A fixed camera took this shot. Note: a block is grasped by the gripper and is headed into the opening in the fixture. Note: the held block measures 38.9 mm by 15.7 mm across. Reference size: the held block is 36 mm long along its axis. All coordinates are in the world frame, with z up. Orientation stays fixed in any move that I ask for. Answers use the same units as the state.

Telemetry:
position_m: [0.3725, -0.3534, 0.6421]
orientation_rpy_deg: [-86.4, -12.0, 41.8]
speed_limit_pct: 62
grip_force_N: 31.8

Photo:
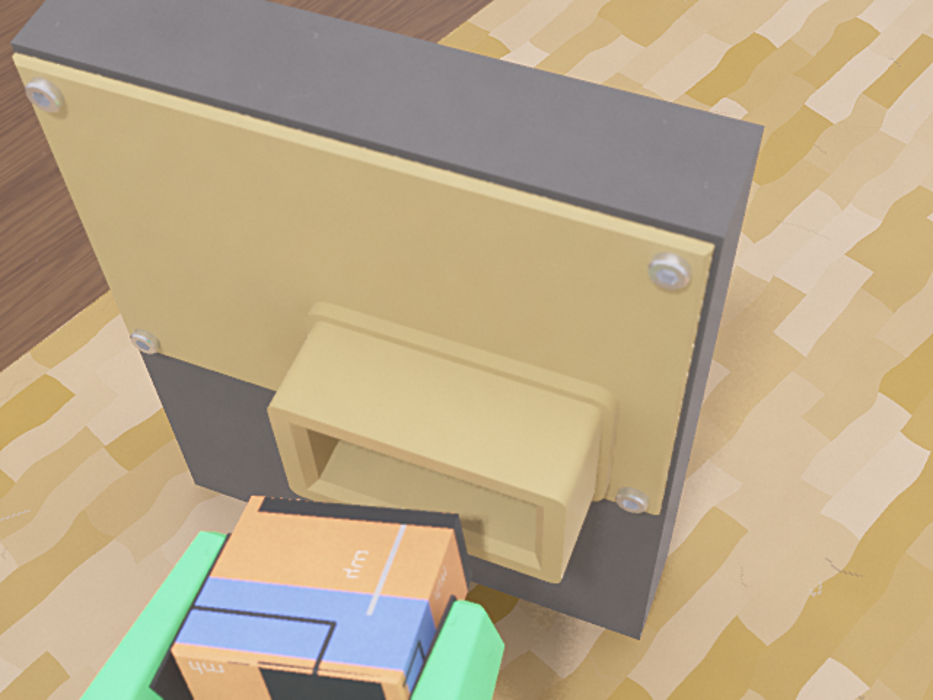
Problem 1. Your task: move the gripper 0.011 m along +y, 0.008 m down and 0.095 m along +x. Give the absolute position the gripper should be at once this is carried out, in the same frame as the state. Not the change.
[0.4675, -0.3424, 0.6341]
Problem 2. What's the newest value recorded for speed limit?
62%
